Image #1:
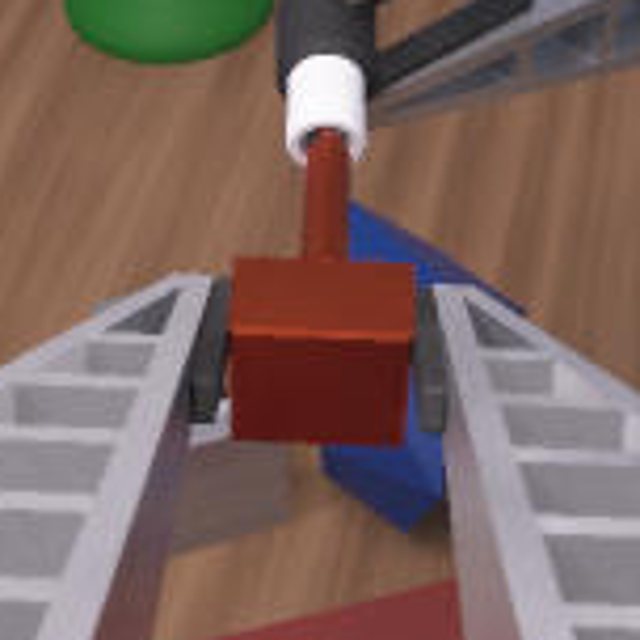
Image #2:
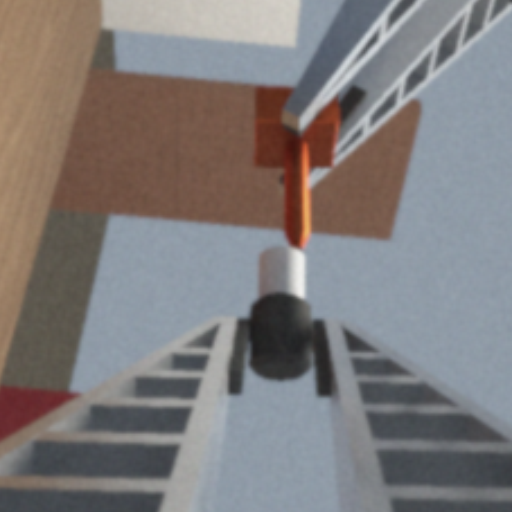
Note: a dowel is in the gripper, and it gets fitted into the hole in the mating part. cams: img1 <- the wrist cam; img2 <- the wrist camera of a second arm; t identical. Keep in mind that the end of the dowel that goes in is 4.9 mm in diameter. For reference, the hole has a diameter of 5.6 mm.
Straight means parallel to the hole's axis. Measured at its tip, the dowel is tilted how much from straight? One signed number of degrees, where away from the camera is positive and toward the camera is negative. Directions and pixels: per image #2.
-2°
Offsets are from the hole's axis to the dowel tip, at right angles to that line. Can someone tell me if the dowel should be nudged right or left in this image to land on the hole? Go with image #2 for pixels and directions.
It should be nudged left.
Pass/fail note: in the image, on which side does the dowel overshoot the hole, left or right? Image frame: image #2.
Right
